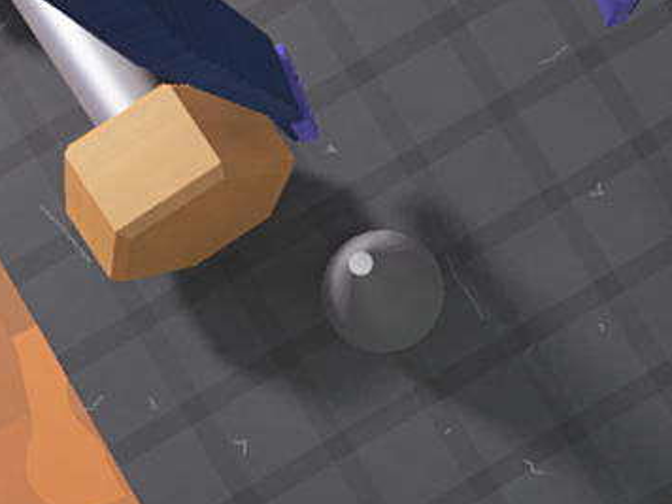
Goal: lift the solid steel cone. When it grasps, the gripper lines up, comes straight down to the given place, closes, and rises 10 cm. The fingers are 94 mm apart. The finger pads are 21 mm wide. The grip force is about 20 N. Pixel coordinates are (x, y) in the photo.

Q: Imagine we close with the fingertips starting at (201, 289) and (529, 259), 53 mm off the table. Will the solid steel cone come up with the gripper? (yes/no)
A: yes
